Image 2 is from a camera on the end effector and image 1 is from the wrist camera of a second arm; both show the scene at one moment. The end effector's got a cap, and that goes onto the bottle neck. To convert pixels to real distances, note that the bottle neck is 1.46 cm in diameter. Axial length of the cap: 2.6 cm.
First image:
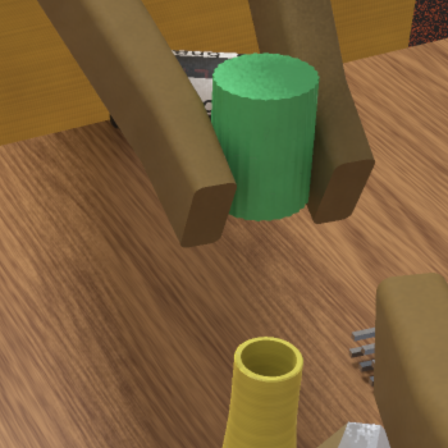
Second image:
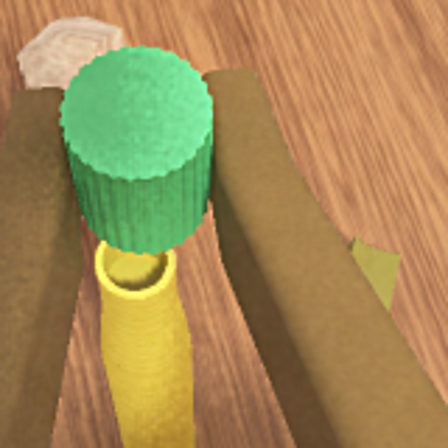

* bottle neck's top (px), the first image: (268, 358)
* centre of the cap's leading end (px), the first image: (258, 194)
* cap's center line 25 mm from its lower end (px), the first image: (265, 79)
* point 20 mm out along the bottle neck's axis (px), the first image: (276, 283)
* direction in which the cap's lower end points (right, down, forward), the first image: [0.04, 0.81, 0.58]
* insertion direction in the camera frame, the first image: [0.02, 0.78, 0.62]
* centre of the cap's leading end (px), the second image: (143, 192)
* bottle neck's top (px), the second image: (134, 260)
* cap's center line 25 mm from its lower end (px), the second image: (136, 113)
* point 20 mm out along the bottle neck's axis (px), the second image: (128, 211)
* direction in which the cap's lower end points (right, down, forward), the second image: [0.11, 0.50, 0.86]
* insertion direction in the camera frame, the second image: [0.11, 0.54, 0.83]
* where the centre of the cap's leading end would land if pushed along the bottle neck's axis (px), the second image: (153, 290)
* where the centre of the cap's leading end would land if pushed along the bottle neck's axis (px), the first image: (245, 342)
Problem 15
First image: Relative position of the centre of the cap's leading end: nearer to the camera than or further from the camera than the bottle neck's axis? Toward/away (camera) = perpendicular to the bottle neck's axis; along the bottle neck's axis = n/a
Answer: further
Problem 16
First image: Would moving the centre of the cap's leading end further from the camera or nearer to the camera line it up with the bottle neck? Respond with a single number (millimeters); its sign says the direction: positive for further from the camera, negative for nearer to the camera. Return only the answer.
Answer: -4
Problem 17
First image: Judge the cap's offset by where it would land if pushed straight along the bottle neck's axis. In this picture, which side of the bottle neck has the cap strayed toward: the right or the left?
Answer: It has strayed toward the left.
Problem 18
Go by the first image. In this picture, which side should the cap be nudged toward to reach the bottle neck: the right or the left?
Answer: It should be nudged toward the right.
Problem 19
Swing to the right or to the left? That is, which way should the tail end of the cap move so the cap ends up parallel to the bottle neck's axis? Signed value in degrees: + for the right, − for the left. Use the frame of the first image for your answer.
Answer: 1
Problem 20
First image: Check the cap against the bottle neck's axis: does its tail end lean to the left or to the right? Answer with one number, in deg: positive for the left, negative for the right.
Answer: 1
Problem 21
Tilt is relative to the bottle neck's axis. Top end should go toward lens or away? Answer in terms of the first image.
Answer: toward
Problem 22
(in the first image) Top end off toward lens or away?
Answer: away
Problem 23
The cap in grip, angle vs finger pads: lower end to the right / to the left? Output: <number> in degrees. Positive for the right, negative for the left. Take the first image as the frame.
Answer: 0
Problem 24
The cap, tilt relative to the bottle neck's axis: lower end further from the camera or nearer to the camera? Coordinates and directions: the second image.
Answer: further
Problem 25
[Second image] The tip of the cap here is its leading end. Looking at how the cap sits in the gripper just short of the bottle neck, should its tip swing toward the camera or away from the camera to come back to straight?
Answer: Its tip should swing 3° toward the camera.
